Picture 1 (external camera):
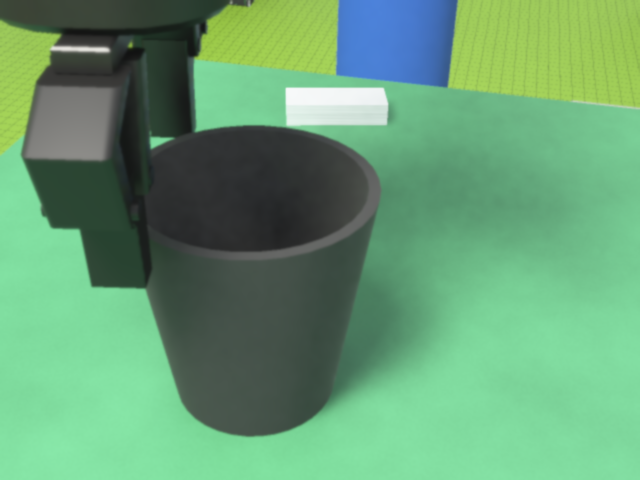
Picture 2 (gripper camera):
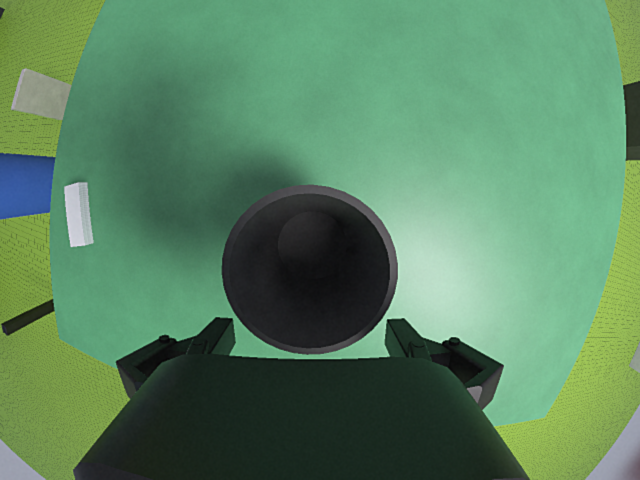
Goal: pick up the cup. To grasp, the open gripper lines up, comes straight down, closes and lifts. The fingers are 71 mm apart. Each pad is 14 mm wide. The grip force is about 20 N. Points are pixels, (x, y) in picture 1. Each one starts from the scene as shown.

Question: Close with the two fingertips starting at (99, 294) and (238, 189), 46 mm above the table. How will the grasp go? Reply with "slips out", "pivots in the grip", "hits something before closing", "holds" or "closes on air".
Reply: slips out

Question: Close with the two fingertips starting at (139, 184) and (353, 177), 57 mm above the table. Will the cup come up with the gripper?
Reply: No.
